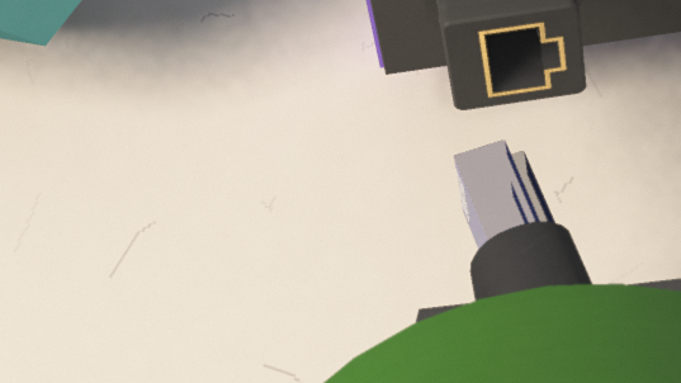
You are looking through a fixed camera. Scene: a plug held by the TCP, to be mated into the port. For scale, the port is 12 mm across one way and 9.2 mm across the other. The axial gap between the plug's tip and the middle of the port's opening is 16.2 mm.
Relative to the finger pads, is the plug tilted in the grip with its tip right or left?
left
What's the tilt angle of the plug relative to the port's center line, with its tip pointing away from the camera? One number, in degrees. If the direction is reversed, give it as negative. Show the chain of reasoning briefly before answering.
Tip at [483, 174]
10 mm back along its center line: [508, 236]
If it were straight, that would be at [492, 240]
The difference has a component of 0.5 px toward the camera
At about 4.73 px/mm, that's 0.5 / 4.73 = 0.1 mm
Its tail end leans asin(0.1 / 10) = 1° that way, so its tip points away from the camera
Answer: 1
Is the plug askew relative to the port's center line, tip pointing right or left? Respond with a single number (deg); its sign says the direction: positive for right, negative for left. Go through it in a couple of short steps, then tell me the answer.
Tip at [483, 174]
10 mm back along its center line: [508, 236]
If it were straight, that would be at [492, 240]
The difference has a component of 16.9 px right
At about 8.27 px/mm, that's 16.9 / 8.27 = 2.0 mm
Its tail end leans asin(2.0 / 10) = 12° that way, so its tip points left
Answer: -12
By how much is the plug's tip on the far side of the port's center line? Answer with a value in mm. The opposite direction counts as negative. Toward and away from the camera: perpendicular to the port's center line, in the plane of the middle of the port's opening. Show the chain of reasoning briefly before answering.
Tip at [483, 174], port at [515, 60]
Gap along the axis ≈ 16.2 mm
Pushed straight in, it lands at [469, 74]
Its miss has a component of 7.0 px away from the camera
Scale that way ≈ 4.96 px/mm
Offset = 7.0 / 4.96 = 1.4 mm
Answer: 1.4
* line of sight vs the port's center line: 51°
